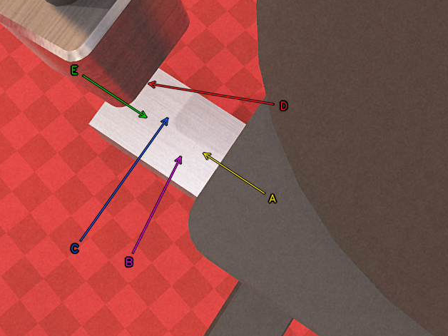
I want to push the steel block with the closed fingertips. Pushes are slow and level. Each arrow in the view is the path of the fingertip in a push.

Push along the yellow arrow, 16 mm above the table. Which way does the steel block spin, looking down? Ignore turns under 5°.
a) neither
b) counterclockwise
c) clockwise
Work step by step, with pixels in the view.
The push goes from (264, 193) to (204, 153).
In the view, it goes mostly left.
The center of mass is at (172, 134).
The push's line passes through the center of mass.
Pushing left, through the center of mass, slides it with almost no turn.
Answer: a
